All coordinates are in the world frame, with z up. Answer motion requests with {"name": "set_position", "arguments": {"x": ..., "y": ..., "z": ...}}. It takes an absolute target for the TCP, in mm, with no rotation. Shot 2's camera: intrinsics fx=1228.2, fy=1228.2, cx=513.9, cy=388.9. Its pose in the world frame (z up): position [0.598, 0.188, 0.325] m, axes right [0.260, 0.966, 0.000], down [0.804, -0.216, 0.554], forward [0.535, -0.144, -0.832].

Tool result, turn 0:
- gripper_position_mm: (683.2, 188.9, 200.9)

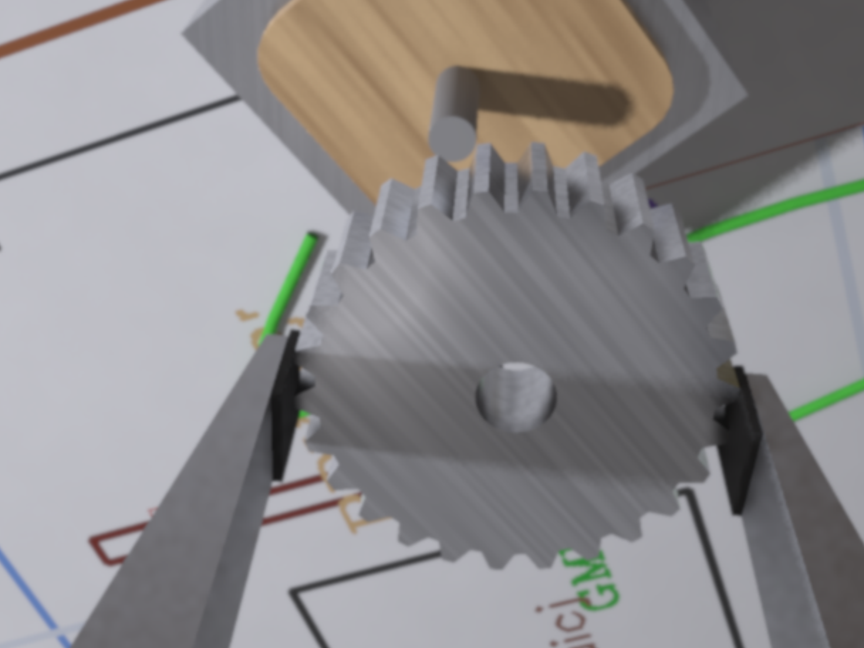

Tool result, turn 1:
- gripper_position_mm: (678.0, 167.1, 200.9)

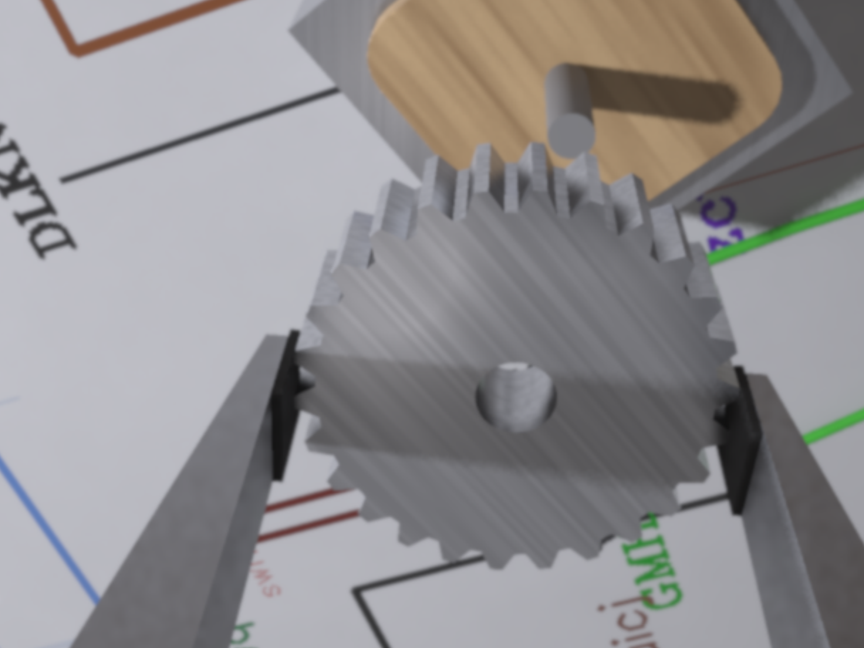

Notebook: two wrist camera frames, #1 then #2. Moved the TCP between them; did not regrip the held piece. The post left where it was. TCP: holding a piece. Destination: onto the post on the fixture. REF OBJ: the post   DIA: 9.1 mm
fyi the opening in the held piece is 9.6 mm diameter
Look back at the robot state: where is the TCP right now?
(678.0, 167.1, 200.9)
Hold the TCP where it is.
{"name": "set_position", "arguments": {"x": 678.0, "y": 167.1, "z": 200.9}}
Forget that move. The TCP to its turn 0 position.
{"name": "set_position", "arguments": {"x": 683.2, "y": 188.9, "z": 200.9}}
